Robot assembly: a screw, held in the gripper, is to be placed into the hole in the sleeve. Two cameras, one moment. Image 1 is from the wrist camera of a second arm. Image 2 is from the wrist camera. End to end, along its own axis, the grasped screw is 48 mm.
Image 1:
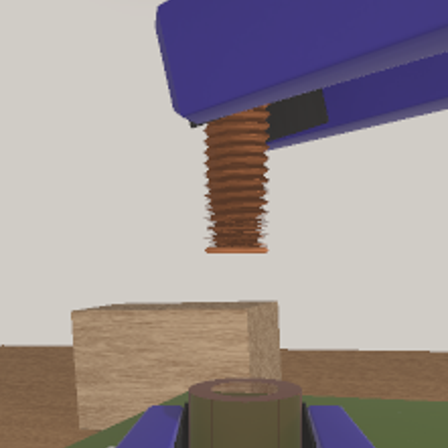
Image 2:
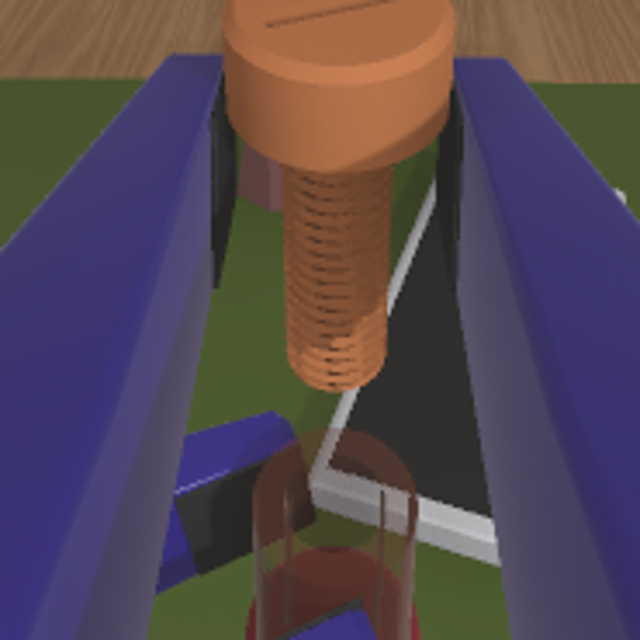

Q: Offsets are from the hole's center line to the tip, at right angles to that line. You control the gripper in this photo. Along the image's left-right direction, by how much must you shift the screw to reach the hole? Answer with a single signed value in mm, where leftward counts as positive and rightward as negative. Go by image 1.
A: -1.5 mm
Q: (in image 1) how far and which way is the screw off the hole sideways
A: 1.5 mm left
